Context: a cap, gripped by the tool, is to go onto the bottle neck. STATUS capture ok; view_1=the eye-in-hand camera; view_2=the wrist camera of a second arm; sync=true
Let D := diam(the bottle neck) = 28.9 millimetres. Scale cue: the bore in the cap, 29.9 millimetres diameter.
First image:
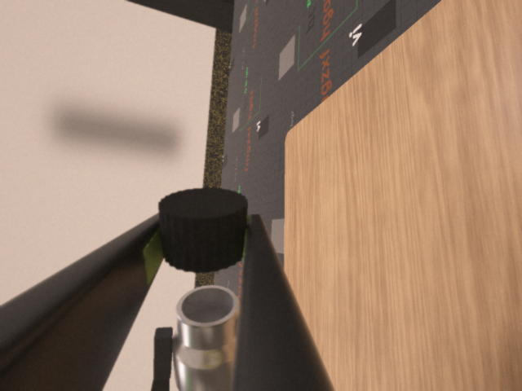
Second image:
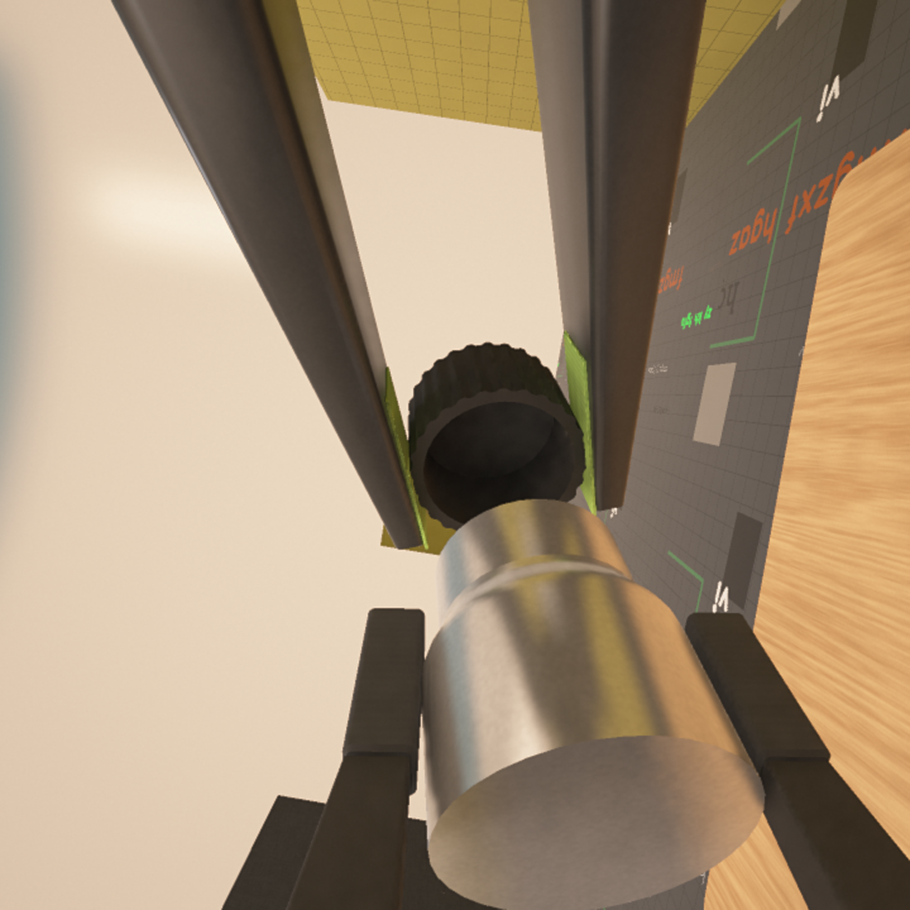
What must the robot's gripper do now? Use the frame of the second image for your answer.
It's lined up and straight, so push it straight on.
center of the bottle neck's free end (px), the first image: (208,303)
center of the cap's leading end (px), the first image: (205,249)
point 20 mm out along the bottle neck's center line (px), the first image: (206,266)
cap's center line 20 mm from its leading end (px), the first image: (204,205)
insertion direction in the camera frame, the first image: [-0.03, 0.94, 0.33]
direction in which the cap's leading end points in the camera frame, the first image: [-0.03, 0.94, 0.33]
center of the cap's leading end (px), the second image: (499,469)
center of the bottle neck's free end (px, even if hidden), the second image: (526,571)
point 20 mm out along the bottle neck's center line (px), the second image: (506,495)
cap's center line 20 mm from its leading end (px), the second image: (486,419)
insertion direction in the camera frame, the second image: [0.08, 0.54, -0.84]
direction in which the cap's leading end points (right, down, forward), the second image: [0.08, 0.54, -0.84]
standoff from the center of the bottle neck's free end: 0.029 m
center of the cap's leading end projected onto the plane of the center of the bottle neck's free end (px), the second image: (526,570)
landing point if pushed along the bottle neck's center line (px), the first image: (207,304)
